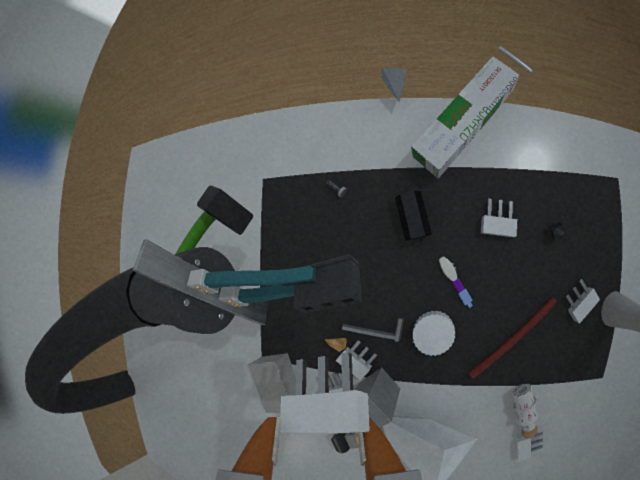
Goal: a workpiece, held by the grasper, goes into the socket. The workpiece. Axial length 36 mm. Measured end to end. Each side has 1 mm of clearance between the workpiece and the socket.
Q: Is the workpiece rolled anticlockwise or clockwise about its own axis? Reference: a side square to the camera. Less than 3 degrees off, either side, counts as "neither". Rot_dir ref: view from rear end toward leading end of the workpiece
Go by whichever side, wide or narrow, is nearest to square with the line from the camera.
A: anticlockwise

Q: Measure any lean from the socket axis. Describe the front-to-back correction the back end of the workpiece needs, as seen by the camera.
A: Leaning away from the camera

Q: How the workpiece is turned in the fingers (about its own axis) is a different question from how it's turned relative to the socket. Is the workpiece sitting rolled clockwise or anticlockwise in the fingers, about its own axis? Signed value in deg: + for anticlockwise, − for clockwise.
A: 29.7
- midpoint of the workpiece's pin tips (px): [323, 357]
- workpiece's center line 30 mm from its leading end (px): [323, 420]
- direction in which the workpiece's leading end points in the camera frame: [0.00, -0.77, 0.63]
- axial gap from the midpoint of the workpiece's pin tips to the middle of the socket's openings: 27 mm
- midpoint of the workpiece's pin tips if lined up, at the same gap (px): [327, 358]
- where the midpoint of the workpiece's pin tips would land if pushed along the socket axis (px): [322, 303]
